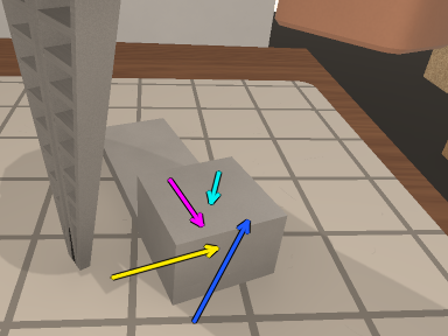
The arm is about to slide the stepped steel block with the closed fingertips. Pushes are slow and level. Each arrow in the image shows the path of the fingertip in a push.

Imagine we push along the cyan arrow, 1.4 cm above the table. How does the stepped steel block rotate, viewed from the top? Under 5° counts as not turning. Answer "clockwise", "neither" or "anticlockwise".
clockwise
